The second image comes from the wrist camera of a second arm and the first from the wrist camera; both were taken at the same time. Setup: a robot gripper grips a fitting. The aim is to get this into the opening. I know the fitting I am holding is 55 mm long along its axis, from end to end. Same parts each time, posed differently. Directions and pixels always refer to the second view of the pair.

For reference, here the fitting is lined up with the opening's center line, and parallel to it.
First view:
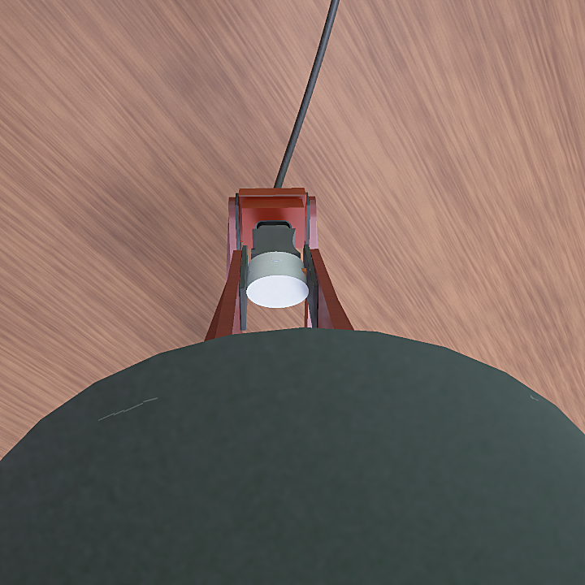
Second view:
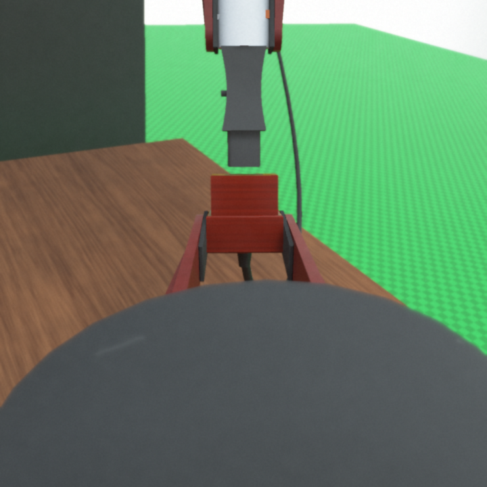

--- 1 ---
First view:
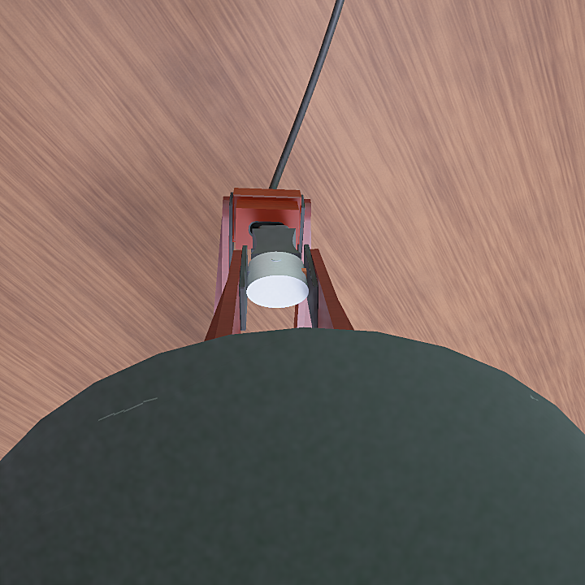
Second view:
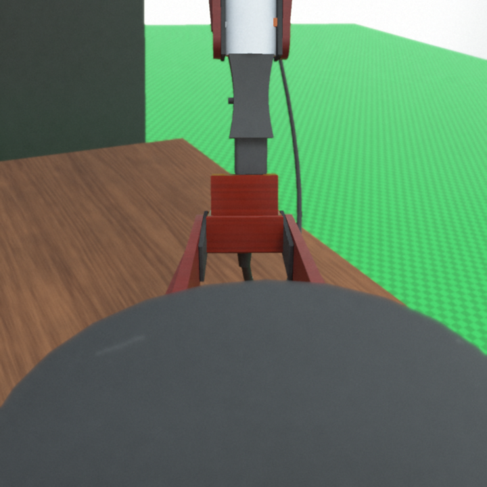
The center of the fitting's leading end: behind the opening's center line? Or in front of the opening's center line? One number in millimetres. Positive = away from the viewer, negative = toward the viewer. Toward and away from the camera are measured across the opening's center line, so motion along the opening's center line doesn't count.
0
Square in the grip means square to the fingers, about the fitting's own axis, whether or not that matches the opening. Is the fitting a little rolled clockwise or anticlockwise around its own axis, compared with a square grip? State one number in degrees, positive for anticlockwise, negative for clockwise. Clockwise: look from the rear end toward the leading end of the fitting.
0
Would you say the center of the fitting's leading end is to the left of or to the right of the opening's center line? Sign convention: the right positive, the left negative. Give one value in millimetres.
2
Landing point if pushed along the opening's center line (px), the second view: (250, 174)
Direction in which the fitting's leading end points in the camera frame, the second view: [0.00, 0.99, 0.17]
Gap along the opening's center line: 0 mm

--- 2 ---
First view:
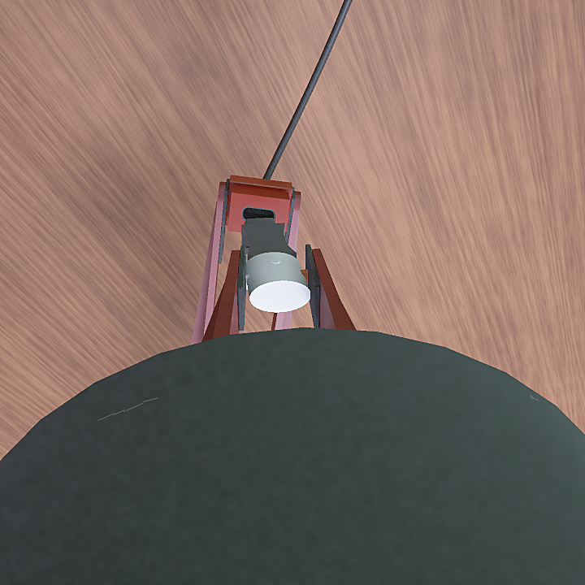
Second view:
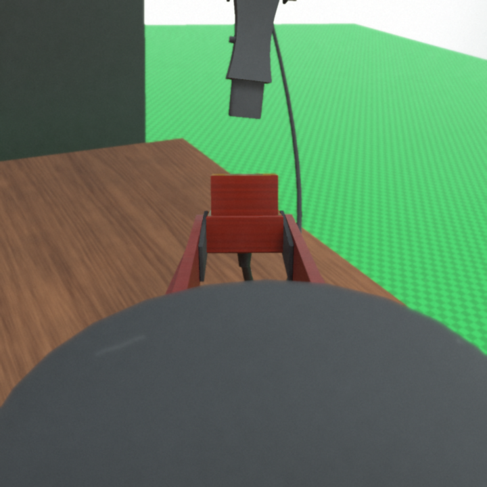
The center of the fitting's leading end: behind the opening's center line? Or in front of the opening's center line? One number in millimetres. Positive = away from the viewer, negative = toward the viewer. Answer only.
2
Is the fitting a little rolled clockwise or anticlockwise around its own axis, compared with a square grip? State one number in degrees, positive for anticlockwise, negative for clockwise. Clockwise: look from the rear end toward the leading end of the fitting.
0
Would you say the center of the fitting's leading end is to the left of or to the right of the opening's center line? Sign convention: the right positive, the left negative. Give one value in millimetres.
0
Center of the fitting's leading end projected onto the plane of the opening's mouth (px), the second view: (244, 174)
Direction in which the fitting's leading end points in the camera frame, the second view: [-0.10, 0.97, 0.23]
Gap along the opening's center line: 18 mm

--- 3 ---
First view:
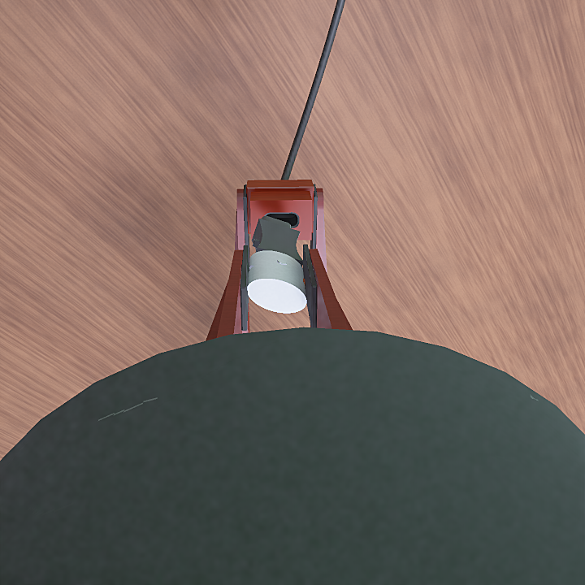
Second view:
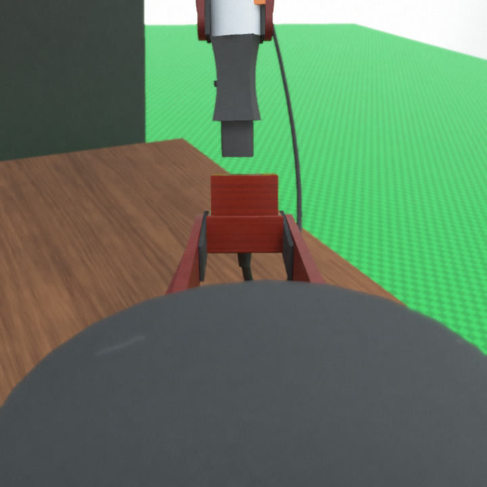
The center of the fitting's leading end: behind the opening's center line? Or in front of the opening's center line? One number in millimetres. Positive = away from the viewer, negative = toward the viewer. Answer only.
0
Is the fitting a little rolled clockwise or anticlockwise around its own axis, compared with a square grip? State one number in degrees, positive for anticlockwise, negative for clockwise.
-19
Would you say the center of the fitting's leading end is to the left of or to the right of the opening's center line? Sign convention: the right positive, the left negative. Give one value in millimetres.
-2
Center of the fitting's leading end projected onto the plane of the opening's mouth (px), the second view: (237, 174)
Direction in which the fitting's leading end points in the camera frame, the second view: [0.02, 0.98, 0.21]
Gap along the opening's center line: 6 mm
